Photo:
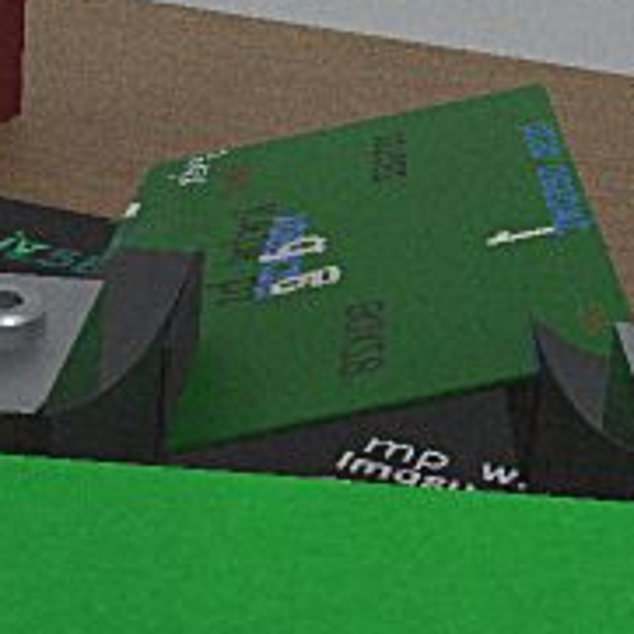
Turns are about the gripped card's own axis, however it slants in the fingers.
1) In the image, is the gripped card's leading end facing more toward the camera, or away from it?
Away
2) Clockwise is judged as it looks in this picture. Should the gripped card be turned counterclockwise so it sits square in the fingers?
No
